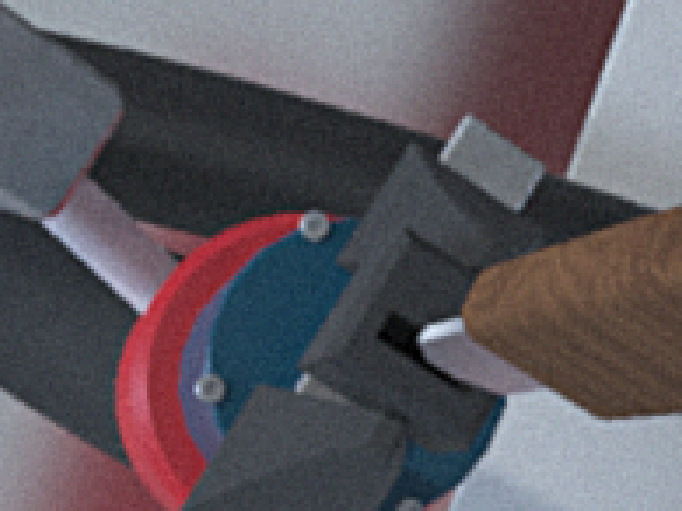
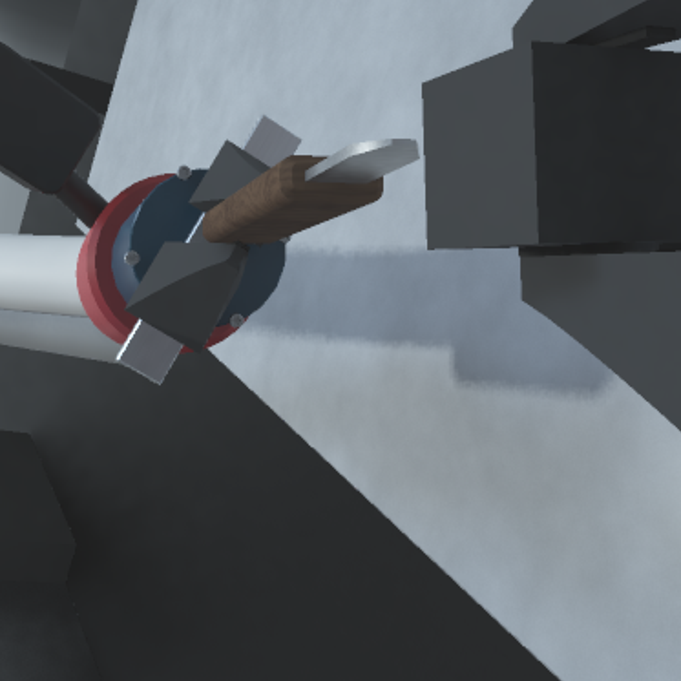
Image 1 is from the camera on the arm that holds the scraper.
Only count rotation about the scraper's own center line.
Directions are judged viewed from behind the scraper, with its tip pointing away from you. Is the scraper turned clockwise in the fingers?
Yes
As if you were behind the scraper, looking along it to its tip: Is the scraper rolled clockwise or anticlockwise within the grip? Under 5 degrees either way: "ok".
Clockwise
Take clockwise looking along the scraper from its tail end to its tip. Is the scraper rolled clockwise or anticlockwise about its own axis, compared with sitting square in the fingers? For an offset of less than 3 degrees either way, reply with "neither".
Clockwise
